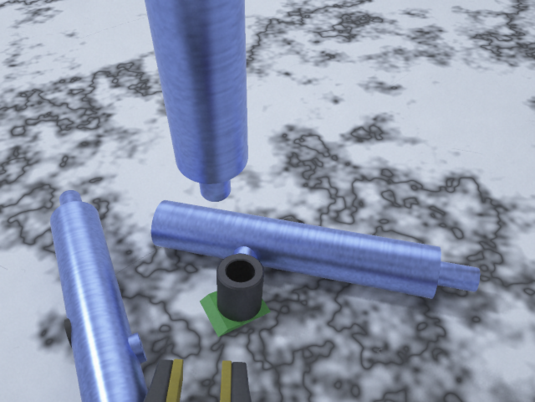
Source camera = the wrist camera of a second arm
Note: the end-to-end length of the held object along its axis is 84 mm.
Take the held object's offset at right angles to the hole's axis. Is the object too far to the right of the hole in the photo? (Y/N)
N
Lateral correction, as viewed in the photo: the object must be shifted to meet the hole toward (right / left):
Right
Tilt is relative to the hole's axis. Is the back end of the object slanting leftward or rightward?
It slants leftward.
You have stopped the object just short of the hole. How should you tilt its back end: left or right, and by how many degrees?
Right, 3°
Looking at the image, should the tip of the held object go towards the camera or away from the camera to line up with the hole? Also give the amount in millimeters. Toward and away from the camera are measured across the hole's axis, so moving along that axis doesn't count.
away, 3.3 mm
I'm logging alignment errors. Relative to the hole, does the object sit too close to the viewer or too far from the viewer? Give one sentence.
It sits too close to the viewer.
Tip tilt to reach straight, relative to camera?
11° toward the camera.
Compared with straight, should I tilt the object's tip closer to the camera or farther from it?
Closer to the camera.
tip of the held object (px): (215, 190)
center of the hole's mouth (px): (240, 270)
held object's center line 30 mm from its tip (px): (202, 62)
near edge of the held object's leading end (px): (215, 202)
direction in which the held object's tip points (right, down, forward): [-0.02, 0.61, 0.79]
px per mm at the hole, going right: 4.2
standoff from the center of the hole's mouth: 27.5 mm
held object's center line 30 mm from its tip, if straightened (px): (214, 43)
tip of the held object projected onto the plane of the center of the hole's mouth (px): (216, 280)
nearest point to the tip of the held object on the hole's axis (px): (244, 180)
